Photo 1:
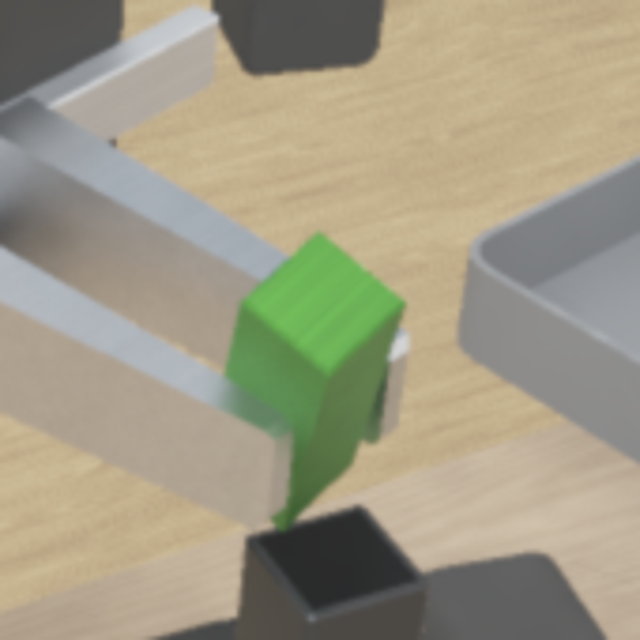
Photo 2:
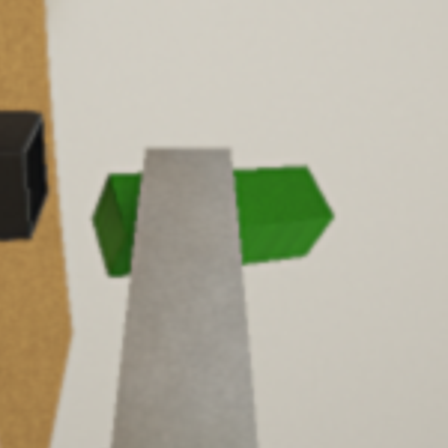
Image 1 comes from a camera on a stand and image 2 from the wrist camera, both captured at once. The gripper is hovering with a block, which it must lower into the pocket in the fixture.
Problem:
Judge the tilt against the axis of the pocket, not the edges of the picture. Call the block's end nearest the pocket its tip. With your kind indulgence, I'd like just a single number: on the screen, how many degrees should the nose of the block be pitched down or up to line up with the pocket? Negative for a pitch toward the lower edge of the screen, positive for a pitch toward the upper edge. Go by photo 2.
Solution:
+3°

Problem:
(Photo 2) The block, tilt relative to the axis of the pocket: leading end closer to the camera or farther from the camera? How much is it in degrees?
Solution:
Closer, 25 deg

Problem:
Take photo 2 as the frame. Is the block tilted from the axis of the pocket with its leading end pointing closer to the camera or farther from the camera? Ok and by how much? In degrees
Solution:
Closer, 25 deg

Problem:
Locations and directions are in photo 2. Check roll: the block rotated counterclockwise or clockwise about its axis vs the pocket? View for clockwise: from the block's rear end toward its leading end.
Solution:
Counterclockwise

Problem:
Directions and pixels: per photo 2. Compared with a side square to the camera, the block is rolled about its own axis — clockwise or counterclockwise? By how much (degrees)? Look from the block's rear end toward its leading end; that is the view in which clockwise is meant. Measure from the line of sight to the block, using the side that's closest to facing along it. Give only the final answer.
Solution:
Clockwise, 35 deg

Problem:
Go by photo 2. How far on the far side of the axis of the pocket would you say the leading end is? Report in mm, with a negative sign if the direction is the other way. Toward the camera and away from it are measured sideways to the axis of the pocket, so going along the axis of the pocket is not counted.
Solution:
-2.0

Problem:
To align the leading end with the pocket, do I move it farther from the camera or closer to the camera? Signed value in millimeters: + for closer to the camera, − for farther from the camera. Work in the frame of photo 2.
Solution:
-2.0
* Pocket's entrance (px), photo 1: [336, 559]
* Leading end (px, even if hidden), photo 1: [278, 466]
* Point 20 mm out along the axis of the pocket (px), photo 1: [350, 449]
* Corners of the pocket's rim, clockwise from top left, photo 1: [255, 538], [359, 509], [419, 580], [313, 611]
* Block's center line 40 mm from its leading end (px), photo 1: [316, 328]
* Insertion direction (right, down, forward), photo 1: [-0.02, 0.77, 0.64]
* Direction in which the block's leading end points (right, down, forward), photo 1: [-0.03, 0.42, 0.91]
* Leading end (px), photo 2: [106, 226]
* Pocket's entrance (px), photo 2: [37, 174]
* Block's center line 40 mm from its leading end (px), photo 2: [281, 213]
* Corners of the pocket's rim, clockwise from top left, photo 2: [42, 118], [47, 191], [31, 233], [24, 154]
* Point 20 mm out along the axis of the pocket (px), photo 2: [136, 178]
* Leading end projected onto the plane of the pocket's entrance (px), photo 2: [33, 222]
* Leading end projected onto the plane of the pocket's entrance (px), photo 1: [269, 544]
